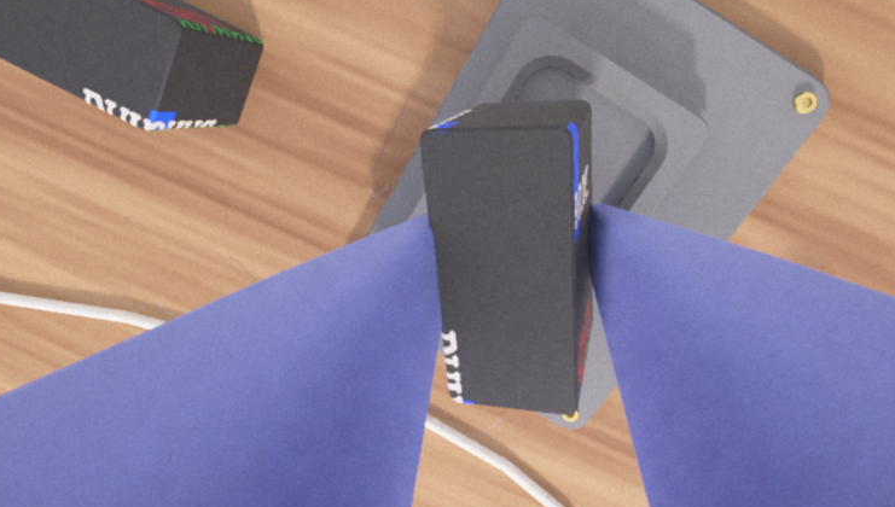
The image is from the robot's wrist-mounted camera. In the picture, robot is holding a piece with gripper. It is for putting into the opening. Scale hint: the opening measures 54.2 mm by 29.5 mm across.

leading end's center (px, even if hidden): (536, 220)
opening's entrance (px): (530, 211)
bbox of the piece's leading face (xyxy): [477, 101, 590, 325]
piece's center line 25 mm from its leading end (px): (506, 275)
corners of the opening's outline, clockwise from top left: (540, 54), (669, 136), (520, 349), (405, 277)
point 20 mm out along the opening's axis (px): (523, 233)

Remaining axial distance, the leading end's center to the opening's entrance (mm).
Unclear when looking along the axis: about 0 to 10 mm. A look from the side would settle it.
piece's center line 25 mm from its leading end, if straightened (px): (530, 255)
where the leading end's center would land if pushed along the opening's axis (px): (537, 216)

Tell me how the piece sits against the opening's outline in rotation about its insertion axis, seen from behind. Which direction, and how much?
Counterclockwise, 34.1 degrees

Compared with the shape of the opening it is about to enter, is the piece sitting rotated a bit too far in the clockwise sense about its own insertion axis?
No

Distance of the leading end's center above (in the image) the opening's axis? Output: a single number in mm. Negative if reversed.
-1

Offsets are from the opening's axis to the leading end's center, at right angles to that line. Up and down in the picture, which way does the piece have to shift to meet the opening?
Up

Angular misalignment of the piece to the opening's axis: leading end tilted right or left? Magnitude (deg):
right, 8.3 degrees

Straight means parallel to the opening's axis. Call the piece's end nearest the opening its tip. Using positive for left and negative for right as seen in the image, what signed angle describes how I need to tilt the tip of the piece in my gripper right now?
8.3°

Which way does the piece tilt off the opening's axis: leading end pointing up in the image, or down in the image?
up
